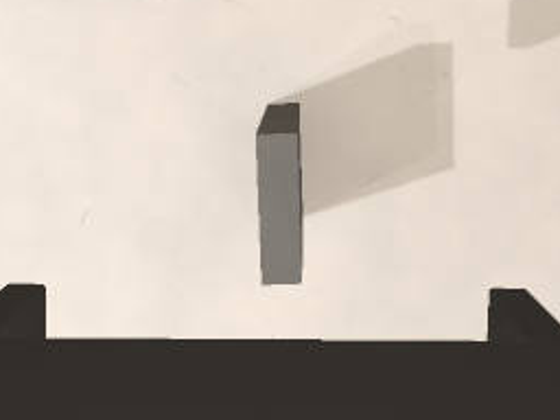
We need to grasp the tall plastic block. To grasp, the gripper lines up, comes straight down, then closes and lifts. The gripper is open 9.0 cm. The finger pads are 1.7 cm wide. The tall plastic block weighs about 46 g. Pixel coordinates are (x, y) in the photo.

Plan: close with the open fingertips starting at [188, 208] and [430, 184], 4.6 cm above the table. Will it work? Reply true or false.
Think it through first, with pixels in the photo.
Way in: clear.
The fingers overlap it by 2.8 cm from their tips.
Width at the pads: 1.7 cm
Once gripped, the pads press on it head-on.
Weight: about 46 g
Center of mass: [282, 182], 0.4 cm horizontally from the middle of where it's gripped
The pads can hold that.
Answer: true
